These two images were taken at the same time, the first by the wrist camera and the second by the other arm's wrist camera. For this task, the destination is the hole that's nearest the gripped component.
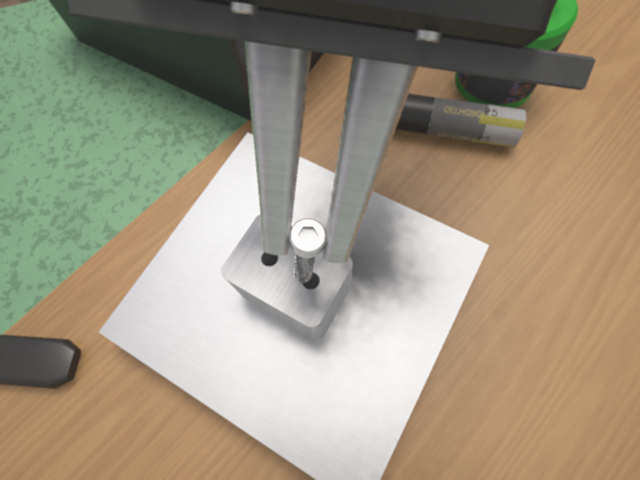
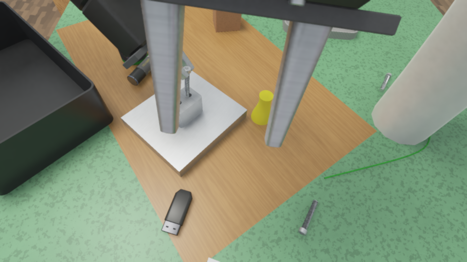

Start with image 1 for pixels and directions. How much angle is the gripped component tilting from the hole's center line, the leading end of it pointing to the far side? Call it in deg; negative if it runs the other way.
5
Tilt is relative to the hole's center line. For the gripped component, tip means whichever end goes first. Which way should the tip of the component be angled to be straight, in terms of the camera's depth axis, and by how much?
Toward the camera, 5°
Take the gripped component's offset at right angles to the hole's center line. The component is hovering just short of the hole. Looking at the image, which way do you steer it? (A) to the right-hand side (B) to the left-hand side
A
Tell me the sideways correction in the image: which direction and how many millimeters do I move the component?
Right, 2.0 mm
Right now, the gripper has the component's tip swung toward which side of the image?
Left
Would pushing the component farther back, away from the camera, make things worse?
Yes
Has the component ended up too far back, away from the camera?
Yes
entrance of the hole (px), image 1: [310, 280]
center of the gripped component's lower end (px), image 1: [302, 274]
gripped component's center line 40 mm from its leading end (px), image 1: [307, 237]
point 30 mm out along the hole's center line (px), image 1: [302, 250]
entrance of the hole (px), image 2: [189, 95]
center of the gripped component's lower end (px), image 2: [187, 95]
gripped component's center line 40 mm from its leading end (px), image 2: [187, 69]
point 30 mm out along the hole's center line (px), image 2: [186, 78]
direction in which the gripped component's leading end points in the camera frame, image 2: [-0.12, 0.64, 0.76]
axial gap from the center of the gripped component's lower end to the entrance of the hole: 1.5 mm
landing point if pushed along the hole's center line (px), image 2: [187, 96]
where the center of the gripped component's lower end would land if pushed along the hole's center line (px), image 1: [303, 276]
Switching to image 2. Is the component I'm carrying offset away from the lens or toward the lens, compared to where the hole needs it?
It's offset toward the lens.
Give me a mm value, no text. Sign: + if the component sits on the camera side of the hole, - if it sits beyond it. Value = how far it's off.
1.8
